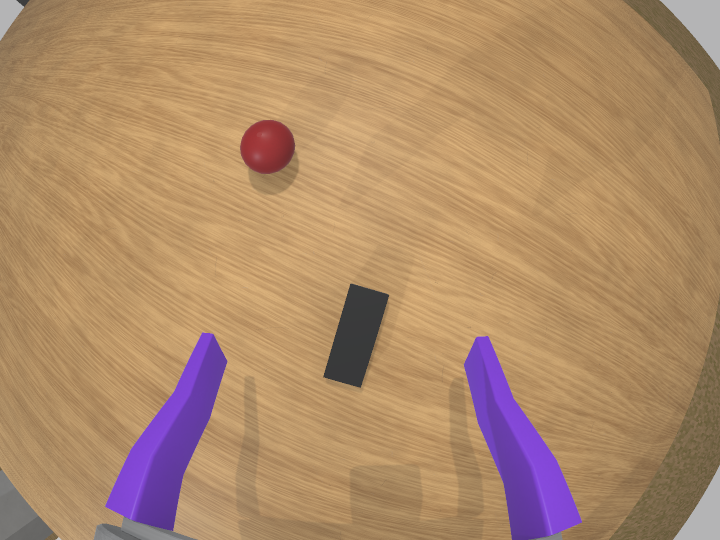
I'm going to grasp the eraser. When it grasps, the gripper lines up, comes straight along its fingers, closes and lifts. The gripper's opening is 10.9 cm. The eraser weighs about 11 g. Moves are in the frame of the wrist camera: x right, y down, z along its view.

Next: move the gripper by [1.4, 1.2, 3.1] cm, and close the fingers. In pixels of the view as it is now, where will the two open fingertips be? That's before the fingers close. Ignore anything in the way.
[271, 357] and [472, 357]

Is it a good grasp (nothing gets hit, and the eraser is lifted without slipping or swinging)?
Yes.

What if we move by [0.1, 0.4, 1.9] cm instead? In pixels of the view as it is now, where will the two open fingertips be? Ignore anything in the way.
[238, 348] and [457, 350]

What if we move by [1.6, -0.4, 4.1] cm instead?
[278, 325] and [470, 325]

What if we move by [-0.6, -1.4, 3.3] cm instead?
[235, 307] and [438, 309]

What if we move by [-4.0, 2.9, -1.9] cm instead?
[137, 408] and [379, 439]

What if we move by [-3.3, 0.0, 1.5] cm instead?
[180, 336] and [391, 346]

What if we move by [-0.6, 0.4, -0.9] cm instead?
[200, 361] and [463, 368]

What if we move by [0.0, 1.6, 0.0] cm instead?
[224, 382] and [466, 386]
